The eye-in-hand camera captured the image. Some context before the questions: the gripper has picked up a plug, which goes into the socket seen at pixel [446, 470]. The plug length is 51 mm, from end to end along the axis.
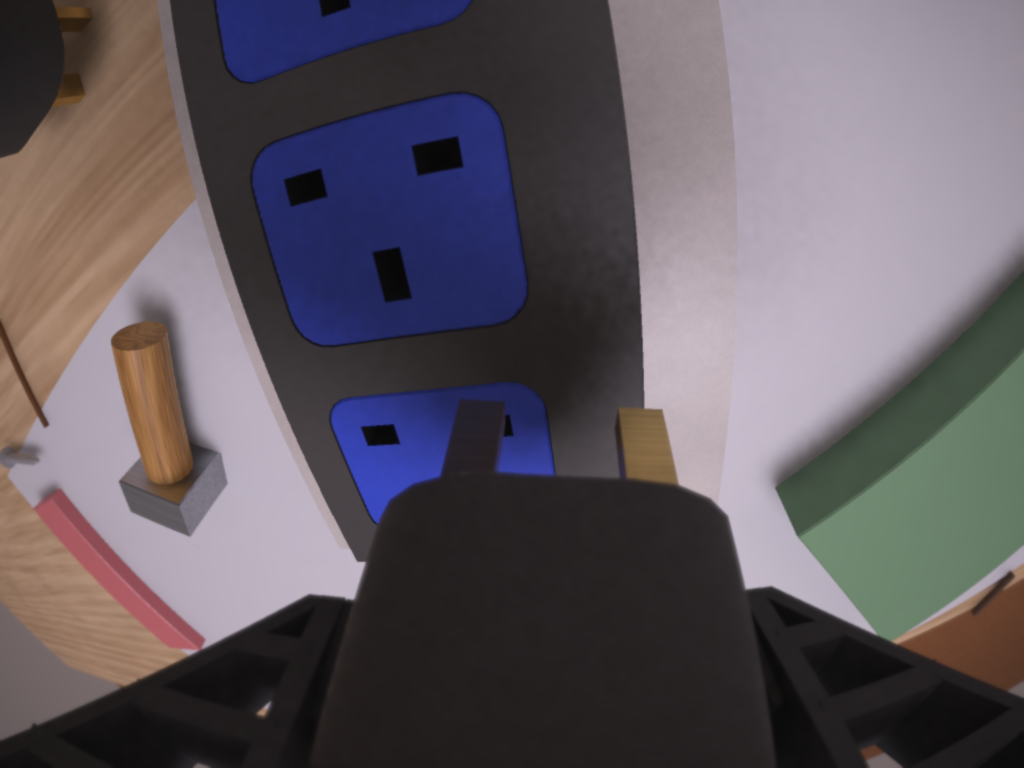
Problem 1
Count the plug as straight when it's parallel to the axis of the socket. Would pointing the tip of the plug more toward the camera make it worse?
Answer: Yes

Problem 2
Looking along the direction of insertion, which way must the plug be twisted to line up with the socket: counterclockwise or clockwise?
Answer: counterclockwise

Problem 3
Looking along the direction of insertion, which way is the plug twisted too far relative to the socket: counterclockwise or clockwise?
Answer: clockwise

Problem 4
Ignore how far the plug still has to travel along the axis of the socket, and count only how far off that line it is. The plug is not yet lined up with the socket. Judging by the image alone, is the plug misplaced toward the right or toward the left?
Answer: Toward the right

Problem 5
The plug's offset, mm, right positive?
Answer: 18.4 mm

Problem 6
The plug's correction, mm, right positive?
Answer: -18.4 mm

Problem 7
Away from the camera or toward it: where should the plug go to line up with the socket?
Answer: Away from it

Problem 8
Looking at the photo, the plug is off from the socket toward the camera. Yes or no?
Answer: Yes
